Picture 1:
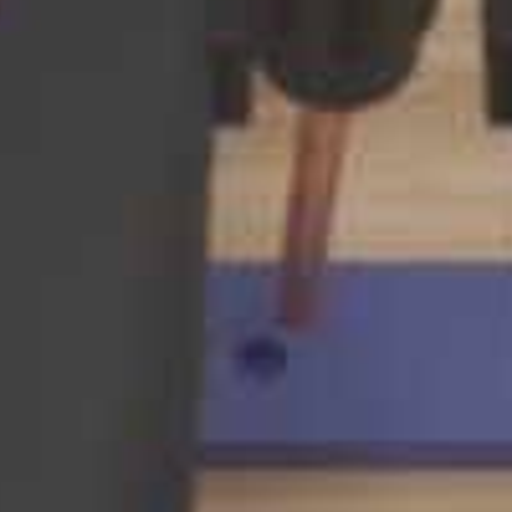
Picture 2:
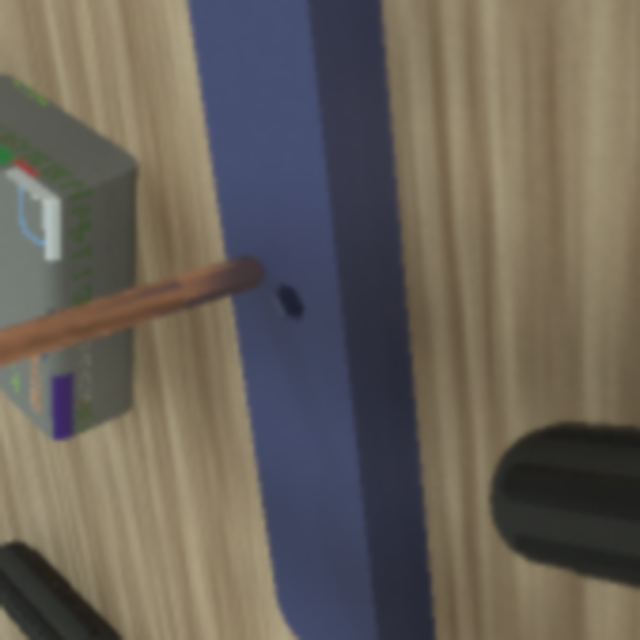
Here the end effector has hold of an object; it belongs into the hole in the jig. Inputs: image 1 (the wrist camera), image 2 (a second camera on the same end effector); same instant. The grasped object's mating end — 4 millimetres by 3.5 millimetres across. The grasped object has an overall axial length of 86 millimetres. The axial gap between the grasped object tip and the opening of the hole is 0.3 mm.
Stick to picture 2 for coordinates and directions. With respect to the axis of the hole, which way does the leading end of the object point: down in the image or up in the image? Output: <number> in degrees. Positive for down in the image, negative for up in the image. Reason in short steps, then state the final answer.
Leading end at (254, 270)
20 mm back along its center line: (92, 319)
If it were straight, that would be at (99, 336)
The difference has a component of 18.4 px up in the image
At about 9.02 px/mm, that's 18.4 / 9.02 = 2.0 mm
Its rear end leans asin(2.0 / 20) = 6° that way, so its leading end points down in the image
Answer: 6
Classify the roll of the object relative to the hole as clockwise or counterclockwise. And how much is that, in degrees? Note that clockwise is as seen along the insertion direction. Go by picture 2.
Unclear from this view: probably between 10° clockwise and 19° counterclockwise. A closer look or another angle would help.
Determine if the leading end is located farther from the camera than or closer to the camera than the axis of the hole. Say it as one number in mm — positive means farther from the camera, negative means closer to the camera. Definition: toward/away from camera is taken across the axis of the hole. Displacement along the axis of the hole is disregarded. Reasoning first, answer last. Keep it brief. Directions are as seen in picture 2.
Picture 2: leading end at (254, 270), hole at (287, 302)
Picture 1: leading end at (295, 313), hole at (261, 357)
Let g be the gap along the axis, d the offset away from picture 2's camera, and s the offset downward in picture 2
s ≈ -4.7 mm
In picture 2 it looks 1.4 mm out along the axis: 0.84 g + 0.54 d + 0.01 s = 1.4
In picture 1 it looks 3.7 mm out along the axis: 0.4 g + 0.84 d - 0.37 s = 3.7
Solving: g = 0.3 mm, d = 2.2 mm
Answer: 2.2
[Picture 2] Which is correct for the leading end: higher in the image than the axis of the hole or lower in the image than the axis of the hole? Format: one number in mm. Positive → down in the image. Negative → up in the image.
-4.7
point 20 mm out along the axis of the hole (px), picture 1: (251, 262)
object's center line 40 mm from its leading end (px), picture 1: (330, 76)
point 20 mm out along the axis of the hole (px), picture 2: (129, 371)
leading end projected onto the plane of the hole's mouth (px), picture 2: (257, 269)
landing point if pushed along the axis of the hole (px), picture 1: (295, 314)
